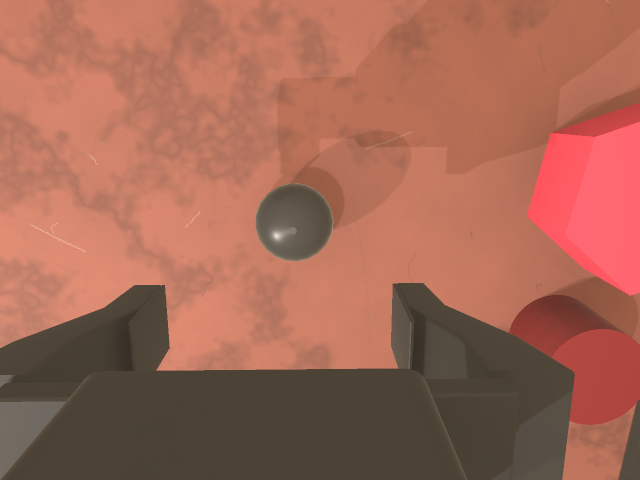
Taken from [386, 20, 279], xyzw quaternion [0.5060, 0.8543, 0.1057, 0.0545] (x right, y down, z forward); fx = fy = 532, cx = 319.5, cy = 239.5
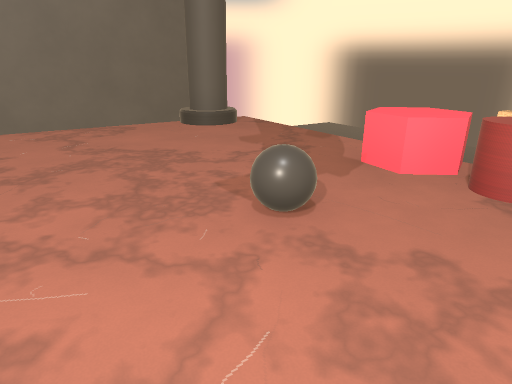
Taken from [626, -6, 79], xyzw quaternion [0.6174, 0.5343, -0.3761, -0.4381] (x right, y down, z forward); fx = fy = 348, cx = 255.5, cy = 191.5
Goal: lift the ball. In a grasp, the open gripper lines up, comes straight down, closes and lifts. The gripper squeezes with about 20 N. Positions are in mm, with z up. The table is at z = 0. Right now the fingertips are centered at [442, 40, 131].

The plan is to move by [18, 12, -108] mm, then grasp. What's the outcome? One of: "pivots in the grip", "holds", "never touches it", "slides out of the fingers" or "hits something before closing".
slides out of the fingers

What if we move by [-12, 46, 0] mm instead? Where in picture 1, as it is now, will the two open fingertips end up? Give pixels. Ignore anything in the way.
[325, 352] and [543, 350]

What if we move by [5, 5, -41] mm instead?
[202, 292] and [380, 291]
